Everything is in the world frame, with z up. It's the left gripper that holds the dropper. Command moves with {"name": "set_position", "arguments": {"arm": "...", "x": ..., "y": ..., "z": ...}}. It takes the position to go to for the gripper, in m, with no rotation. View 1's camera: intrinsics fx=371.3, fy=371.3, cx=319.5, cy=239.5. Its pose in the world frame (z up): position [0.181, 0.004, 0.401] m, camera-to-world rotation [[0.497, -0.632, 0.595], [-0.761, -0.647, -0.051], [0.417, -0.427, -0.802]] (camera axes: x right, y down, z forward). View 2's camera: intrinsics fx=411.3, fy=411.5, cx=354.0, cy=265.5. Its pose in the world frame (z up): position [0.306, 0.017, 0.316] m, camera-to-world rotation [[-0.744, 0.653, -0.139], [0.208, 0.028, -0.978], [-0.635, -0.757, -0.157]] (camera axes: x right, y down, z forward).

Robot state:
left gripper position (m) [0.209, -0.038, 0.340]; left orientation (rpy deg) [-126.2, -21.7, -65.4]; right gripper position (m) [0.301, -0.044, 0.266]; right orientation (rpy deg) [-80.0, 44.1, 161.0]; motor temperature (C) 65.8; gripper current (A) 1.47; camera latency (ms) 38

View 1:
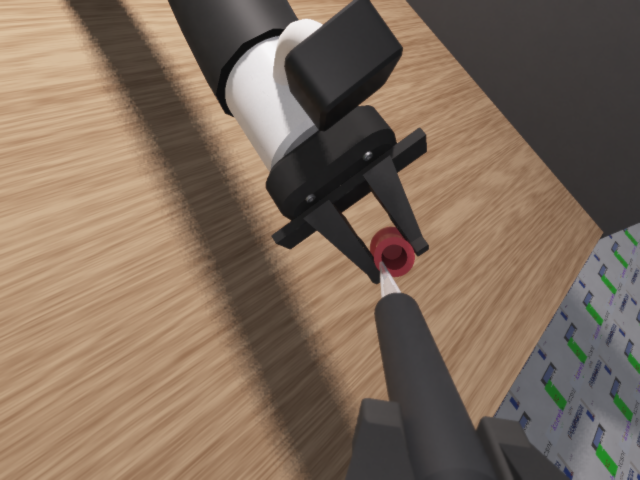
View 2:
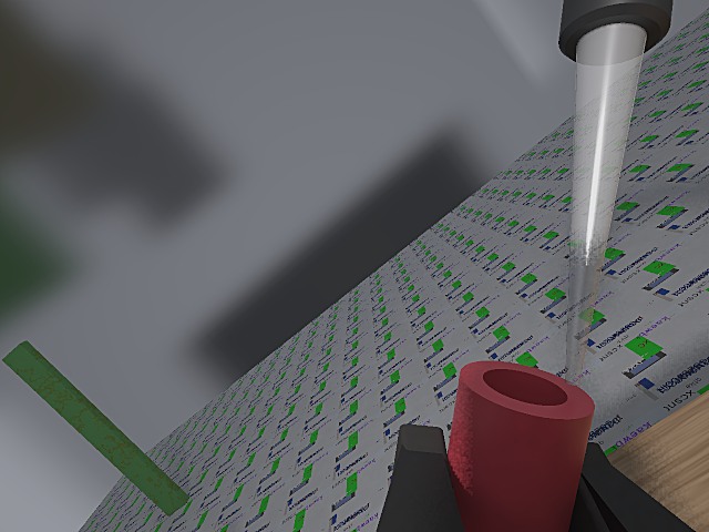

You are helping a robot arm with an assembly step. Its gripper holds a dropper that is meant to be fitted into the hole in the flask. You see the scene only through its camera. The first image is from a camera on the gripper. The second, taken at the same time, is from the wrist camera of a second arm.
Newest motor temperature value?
65.8 C
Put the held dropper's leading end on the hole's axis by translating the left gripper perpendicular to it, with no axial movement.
{"name": "set_position", "arguments": {"arm": "left", "x": 0.213, "y": -0.040, "z": 0.344}}
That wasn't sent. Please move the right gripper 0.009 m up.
{"name": "set_position", "arguments": {"arm": "right", "x": 0.301, "y": -0.044, "z": 0.275}}
